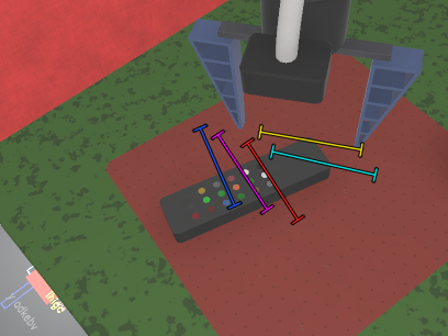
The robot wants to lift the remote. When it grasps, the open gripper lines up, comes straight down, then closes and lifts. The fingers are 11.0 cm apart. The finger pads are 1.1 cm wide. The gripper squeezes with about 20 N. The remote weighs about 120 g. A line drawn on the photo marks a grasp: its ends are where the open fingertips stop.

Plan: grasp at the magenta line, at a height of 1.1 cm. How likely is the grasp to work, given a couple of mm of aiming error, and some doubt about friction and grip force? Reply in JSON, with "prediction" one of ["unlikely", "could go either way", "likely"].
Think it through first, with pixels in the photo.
Open fingertips: (217, 134) and (267, 209)
Way in: clear.
The fingers overlap it by 0.8 cm from their tips.
Width at the pads: 4.5 cm
Once gripped, the pads press on it head-on.
Weight: about 120 g
Center of mass: (247, 187), 0.4 cm horizontally from the middle of where it's gripped
The pads can hold that.
Answer: {"prediction": "likely"}
